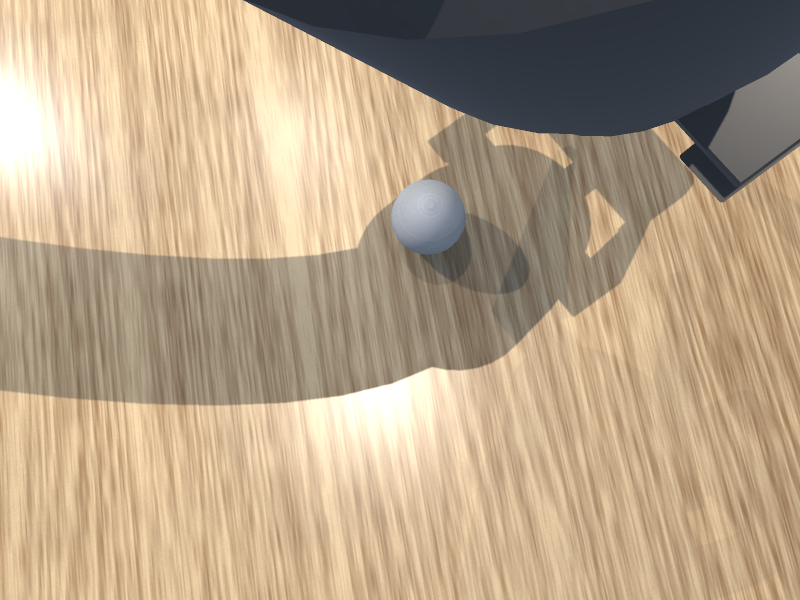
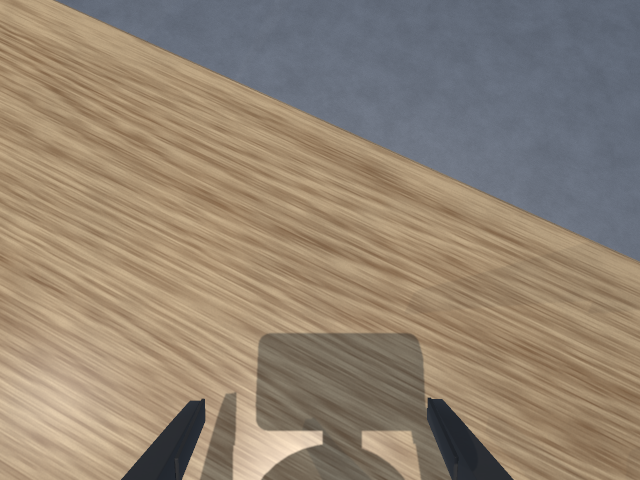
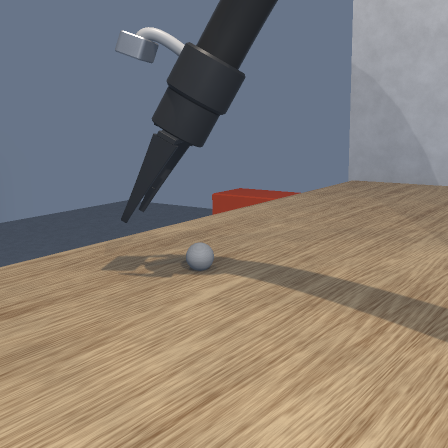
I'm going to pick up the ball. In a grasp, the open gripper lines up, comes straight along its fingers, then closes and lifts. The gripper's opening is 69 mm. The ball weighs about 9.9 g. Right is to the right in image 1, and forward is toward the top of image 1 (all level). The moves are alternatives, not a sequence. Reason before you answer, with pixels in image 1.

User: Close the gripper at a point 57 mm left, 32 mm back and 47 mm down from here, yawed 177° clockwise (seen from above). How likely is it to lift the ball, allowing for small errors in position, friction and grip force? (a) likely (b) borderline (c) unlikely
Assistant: Open fingertips: (410, 150) and (515, 266)
Their height above the table: 12 mm
Way in: clear.
The fingers overlap it by 6 mm from their tips.
They only catch its edge, so the first finger pushes it aside.
Answer: c

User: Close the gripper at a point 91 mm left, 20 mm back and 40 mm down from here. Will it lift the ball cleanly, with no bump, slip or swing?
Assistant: Open fingertips: (334, 116) and (432, 236)
Their height above the table: 18 mm
Way in: a finger hits the ball at (428, 236).
Answer: No

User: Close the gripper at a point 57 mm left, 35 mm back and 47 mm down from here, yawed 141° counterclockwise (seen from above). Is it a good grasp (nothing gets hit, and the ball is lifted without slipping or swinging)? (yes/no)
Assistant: Open fingertips: (460, 292) and (461, 140)
Their height above the table: 12 mm
Way in: clear.
The fingers overlap it by 7 mm from their tips.
They only catch its edge, so the first finger pushes it aside.
Answer: no

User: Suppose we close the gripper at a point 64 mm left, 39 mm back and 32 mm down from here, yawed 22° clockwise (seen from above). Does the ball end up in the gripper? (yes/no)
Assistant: Open fingertips: (425, 136) and (473, 292)
Their height above the table: 27 mm
Way in: clear.
The fingers overlap it by 8 mm from their tips.
They meet a corner or a slope.
That's too steep for friction to hold.
Answer: no

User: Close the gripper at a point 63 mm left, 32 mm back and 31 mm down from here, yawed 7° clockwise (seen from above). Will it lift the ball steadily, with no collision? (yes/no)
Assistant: Open fingertips: (407, 126) and (494, 264)
Their height above the table: 28 mm
Way in: clear.
The fingers overlap it by 6 mm from their tips.
They meet a corner or a slope.
That's too steep for friction to hold.
Answer: no
